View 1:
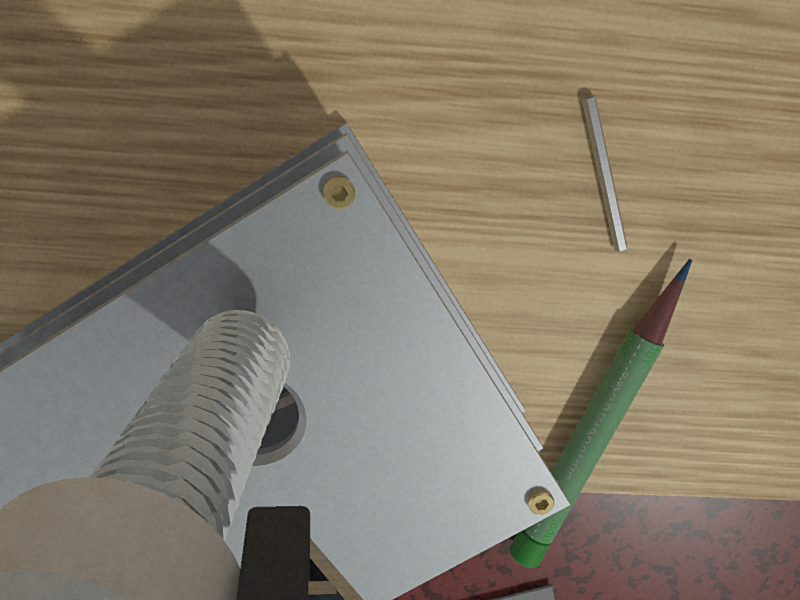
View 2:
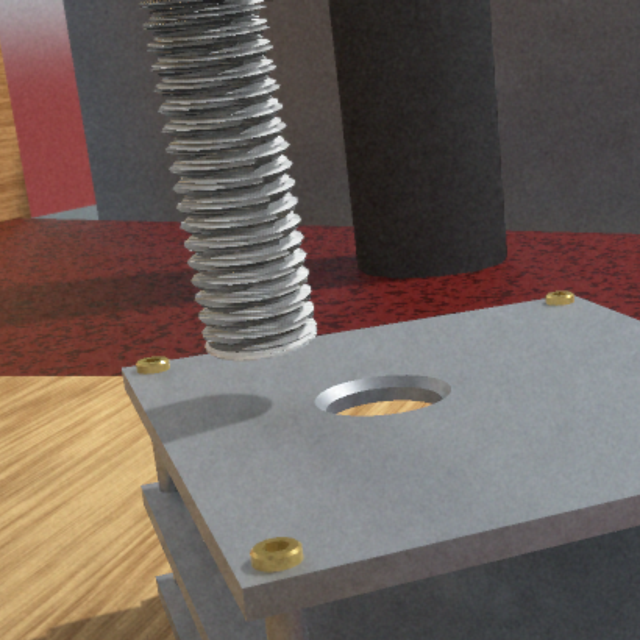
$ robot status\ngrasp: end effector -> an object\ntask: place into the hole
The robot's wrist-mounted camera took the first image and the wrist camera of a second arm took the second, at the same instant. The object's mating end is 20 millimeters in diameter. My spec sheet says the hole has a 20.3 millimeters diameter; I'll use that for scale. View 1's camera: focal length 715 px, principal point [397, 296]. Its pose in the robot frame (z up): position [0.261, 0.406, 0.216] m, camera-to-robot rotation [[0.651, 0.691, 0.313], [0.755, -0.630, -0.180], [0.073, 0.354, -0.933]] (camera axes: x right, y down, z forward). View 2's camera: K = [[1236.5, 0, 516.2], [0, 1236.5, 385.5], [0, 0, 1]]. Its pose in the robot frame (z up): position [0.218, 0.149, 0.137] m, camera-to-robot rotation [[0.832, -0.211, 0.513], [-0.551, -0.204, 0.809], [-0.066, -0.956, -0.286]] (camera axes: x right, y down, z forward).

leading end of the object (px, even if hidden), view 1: [242, 354]
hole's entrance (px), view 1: [252, 420]
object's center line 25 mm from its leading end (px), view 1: [207, 417]
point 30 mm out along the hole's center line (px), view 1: [233, 504]
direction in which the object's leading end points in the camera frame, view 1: [0.03, -0.35, 0.94]
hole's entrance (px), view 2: [383, 394]
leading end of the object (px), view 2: [262, 342]
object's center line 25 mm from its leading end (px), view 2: [237, 202]
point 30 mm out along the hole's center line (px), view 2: [365, 223]
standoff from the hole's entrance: 9.9 mm
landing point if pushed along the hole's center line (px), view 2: [269, 396]
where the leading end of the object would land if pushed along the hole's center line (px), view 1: [248, 334]
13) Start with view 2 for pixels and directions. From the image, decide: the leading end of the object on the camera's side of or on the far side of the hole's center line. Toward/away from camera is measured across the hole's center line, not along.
far side
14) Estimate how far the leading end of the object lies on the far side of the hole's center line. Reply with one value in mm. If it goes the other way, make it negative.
6.8
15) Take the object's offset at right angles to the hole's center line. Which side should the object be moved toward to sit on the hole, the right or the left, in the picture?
right
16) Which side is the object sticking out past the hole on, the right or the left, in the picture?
left
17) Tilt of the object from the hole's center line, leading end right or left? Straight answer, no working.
right
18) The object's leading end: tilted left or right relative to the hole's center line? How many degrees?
2 degrees right
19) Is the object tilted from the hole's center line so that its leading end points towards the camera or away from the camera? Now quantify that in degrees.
5 degrees away
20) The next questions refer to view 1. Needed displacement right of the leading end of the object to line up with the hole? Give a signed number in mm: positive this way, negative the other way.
5.5
